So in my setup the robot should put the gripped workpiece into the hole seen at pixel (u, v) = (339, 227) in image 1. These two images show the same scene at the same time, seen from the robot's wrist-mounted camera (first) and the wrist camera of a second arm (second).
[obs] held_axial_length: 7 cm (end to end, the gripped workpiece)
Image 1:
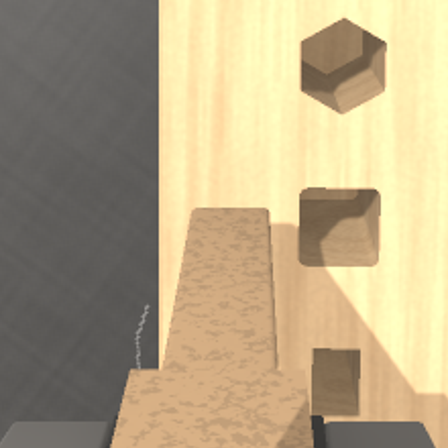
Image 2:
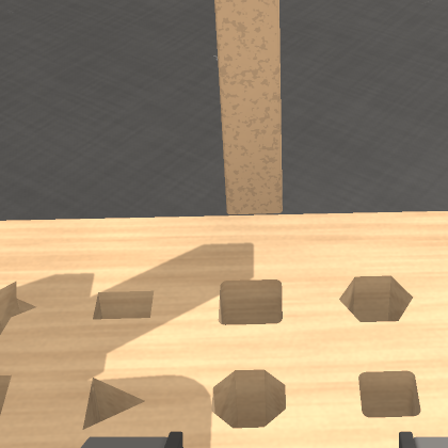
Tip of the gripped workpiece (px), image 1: [230, 245]
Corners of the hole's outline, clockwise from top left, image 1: [299, 187], [381, 188], [378, 267], [298, 266]
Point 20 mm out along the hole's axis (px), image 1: [352, 281]
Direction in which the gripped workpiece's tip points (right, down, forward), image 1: [-0.01, -0.14, 0.99]
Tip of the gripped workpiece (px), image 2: [254, 197]
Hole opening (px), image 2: [250, 301]
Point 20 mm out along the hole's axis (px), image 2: [246, 200]
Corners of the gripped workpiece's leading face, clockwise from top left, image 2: [227, 182], [281, 180], [282, 214], [226, 216]
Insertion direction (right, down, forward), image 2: [-0.01, 0.82, 0.57]
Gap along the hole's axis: 10 mm
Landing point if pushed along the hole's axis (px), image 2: [256, 246]
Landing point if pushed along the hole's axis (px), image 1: [232, 219]
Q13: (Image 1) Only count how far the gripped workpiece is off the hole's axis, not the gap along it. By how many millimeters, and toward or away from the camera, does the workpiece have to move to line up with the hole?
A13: 2 mm away from the camera.
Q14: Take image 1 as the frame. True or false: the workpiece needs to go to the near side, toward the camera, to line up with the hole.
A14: False
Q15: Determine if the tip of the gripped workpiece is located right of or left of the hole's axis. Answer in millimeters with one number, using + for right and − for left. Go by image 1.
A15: -13
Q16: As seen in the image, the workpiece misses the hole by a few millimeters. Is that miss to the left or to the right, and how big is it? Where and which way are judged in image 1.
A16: To the left, 13 mm
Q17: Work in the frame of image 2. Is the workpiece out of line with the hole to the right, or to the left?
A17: right
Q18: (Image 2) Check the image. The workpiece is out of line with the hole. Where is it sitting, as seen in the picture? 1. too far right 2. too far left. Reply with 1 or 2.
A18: 1
